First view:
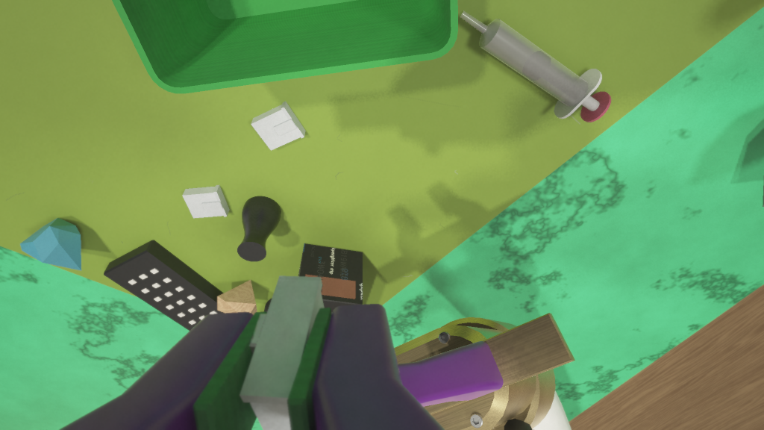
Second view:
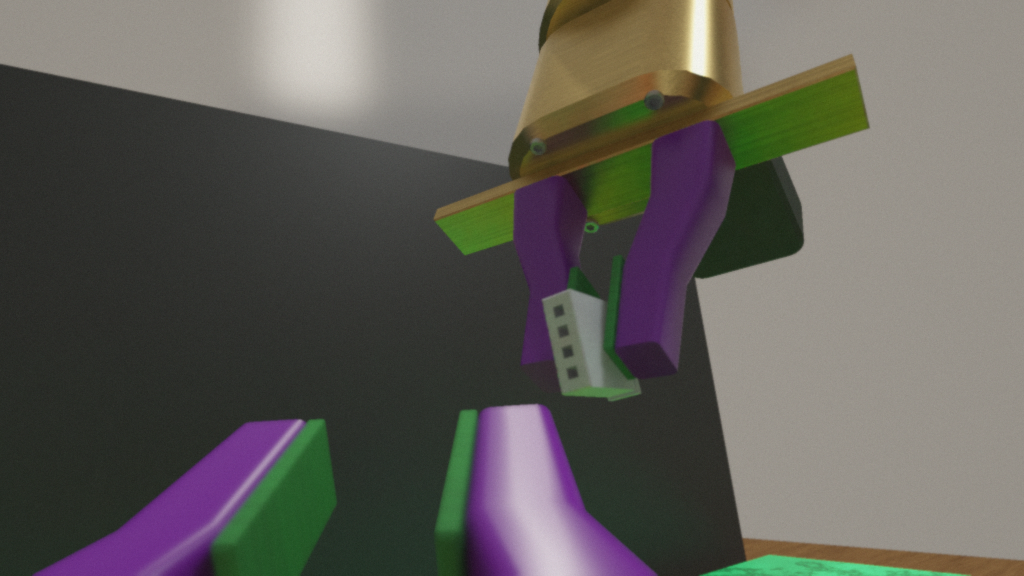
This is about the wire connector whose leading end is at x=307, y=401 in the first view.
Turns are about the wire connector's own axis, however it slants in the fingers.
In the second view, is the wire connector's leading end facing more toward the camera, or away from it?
Toward
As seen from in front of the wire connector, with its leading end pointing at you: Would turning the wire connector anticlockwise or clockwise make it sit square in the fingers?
Clockwise
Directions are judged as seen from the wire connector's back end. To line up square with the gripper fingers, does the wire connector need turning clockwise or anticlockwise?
Anticlockwise
